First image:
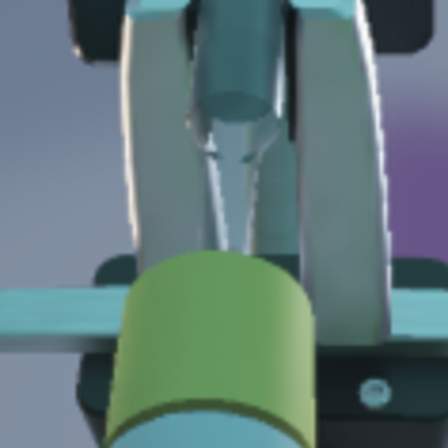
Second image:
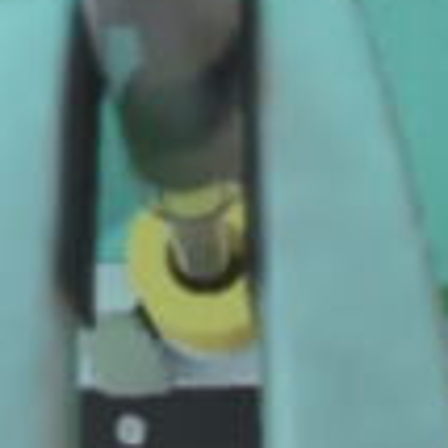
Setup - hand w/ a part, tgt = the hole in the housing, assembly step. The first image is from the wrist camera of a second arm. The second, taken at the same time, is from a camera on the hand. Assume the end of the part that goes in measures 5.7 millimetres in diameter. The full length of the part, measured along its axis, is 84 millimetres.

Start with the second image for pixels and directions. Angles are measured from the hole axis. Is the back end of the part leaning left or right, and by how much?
Left, 2°

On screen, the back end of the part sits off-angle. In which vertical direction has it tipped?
Up

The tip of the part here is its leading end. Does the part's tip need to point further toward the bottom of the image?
No

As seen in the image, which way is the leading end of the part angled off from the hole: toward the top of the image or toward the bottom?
bottom

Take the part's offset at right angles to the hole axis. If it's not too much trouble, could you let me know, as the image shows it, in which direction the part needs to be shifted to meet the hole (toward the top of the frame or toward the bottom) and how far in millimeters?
Toward the top of the frame, 2.2 mm

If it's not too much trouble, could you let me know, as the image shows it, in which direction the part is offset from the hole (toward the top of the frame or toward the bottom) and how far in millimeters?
Toward the bottom of the frame, 2.2 mm

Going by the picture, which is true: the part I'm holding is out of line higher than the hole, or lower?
lower
